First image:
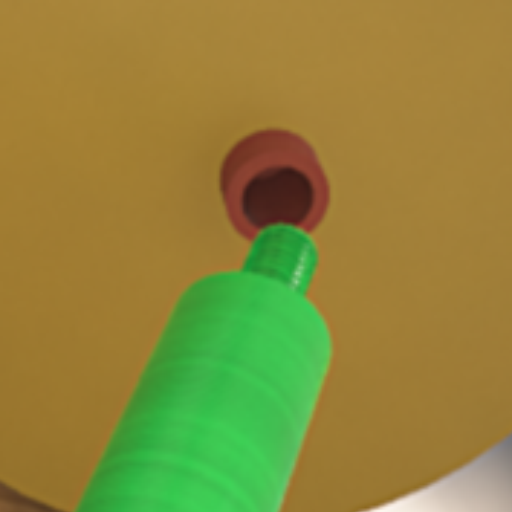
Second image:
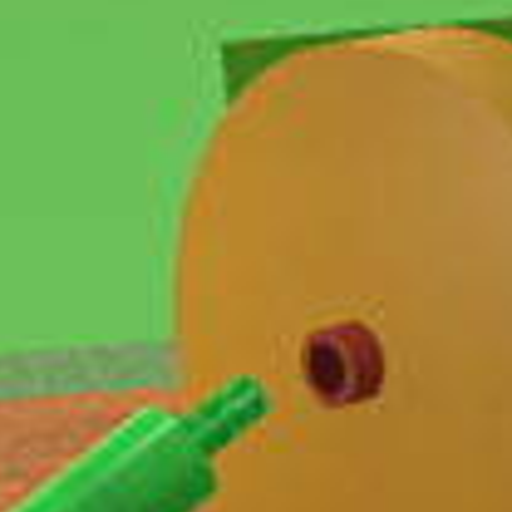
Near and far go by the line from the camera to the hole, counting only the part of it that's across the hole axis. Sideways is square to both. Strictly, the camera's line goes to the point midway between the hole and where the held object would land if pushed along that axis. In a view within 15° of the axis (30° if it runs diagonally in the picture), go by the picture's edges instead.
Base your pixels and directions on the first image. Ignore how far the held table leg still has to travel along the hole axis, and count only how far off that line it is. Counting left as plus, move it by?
-1 mm

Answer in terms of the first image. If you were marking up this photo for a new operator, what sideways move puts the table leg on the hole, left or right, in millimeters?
Right, 1 mm

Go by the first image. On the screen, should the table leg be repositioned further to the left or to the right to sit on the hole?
It should be repositioned further to the right.

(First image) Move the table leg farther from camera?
Yes

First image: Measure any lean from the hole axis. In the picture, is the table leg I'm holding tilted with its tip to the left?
No

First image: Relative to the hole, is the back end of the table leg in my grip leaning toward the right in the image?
No

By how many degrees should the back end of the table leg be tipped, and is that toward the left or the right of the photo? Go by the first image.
23°, toward the right.
